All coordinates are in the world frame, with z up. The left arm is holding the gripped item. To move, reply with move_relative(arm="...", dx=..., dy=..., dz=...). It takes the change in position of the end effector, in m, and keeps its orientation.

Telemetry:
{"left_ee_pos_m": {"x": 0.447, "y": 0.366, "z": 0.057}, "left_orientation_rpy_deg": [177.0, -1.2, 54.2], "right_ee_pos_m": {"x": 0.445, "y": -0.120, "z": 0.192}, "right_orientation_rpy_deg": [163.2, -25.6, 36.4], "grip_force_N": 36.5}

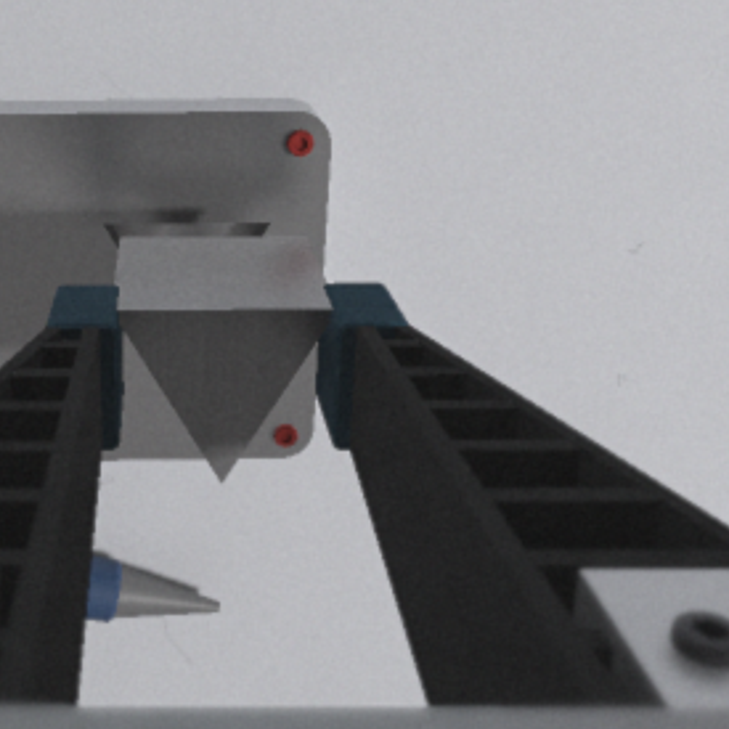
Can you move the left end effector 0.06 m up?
move_relative(arm="left", dx=0.000, dy=0.000, dz=0.060)

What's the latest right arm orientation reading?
[163.2, -25.6, 36.4]
